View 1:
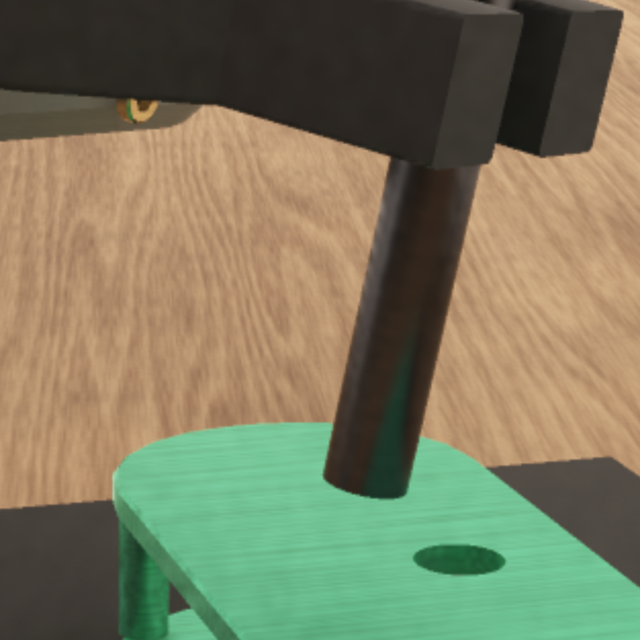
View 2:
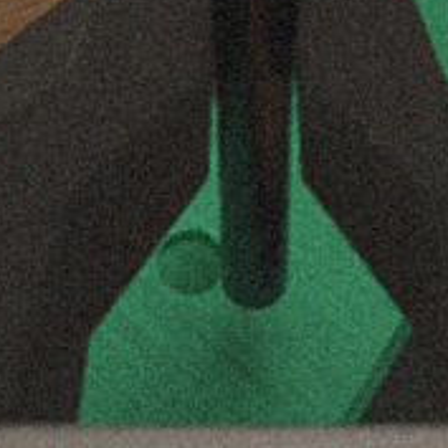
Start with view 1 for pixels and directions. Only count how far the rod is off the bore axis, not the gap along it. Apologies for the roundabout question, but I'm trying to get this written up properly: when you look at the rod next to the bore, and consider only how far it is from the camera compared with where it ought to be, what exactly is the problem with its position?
It's too close to the camera
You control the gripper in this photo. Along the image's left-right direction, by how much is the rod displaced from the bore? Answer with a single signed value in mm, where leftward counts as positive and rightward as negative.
+8.2 mm
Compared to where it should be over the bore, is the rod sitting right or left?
left
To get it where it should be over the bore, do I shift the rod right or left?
right
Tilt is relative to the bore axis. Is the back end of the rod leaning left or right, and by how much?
Right, 10°
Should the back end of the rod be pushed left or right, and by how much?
Left, 10°
